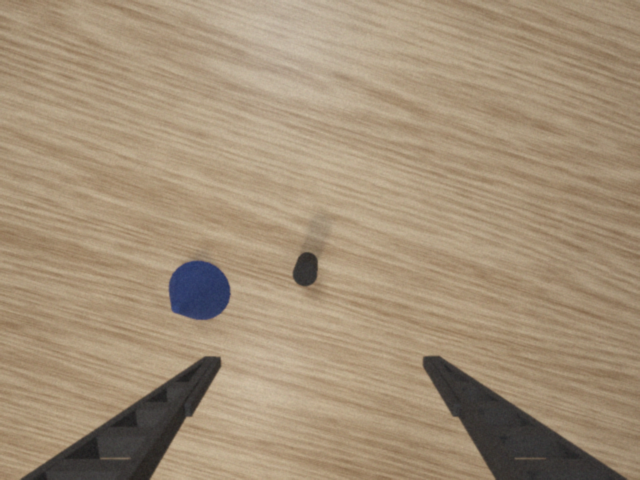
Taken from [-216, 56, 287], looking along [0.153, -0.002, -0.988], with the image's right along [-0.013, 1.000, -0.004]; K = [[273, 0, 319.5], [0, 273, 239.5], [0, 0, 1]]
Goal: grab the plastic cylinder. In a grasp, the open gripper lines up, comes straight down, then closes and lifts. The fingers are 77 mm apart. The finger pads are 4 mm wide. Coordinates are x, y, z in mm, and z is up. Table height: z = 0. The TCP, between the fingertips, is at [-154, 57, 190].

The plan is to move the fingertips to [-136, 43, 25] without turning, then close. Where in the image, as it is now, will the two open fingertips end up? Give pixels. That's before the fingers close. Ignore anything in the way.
[267, 279] and [345, 278]

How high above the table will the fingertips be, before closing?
25 mm

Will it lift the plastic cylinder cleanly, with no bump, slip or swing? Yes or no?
No
